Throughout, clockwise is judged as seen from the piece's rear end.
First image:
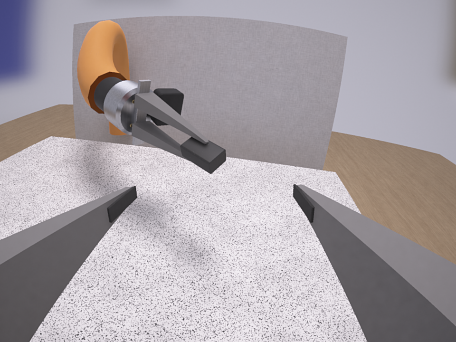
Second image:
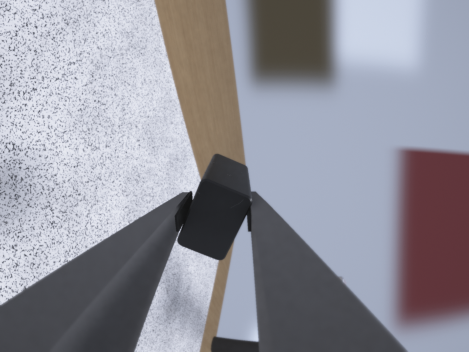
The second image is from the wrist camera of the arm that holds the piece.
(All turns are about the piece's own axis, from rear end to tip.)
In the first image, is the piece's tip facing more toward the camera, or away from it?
Toward
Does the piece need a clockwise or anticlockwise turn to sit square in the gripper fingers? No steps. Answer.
Anticlockwise
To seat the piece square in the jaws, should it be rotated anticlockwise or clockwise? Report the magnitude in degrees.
Anticlockwise, 25 deg
